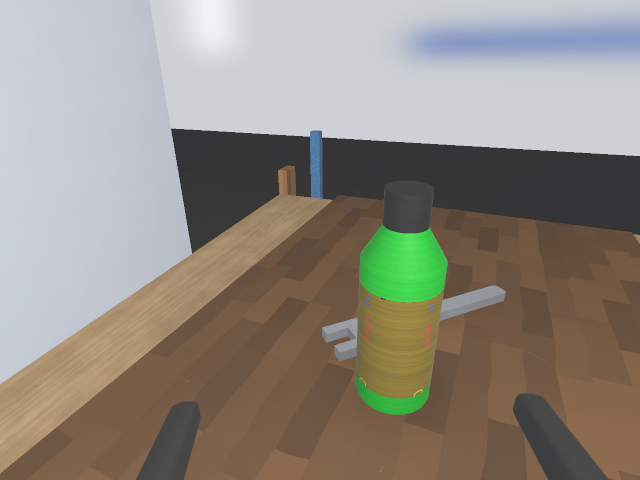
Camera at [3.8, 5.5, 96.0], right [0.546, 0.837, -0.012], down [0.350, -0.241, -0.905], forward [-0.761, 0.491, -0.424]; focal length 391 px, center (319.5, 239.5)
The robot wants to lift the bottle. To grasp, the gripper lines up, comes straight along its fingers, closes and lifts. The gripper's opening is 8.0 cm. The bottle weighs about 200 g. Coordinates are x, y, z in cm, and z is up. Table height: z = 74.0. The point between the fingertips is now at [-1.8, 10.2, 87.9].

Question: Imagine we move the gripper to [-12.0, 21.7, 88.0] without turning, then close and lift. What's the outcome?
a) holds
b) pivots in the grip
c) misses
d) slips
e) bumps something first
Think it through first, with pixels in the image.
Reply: Open fingertips: [337, 204] and [471, 202]
Their height above the table: 14.0 cm
Way in: clear.
The fingers overlap it by 1.8 cm from their tips.
Width at the pads: 2.7 cm
Once gripped, the pads press on it head-on.
Weight: about 200 g
Center of mass: [398, 313]
The pads can hold that.
Answer: a

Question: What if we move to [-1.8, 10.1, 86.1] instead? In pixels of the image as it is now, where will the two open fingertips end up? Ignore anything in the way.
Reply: [205, 460] and [498, 453]

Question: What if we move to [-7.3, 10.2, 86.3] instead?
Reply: [160, 342] and [371, 338]

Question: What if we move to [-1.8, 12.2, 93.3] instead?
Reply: [254, 191] and [616, 185]

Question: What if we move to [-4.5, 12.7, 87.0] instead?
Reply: [250, 344] and [479, 339]
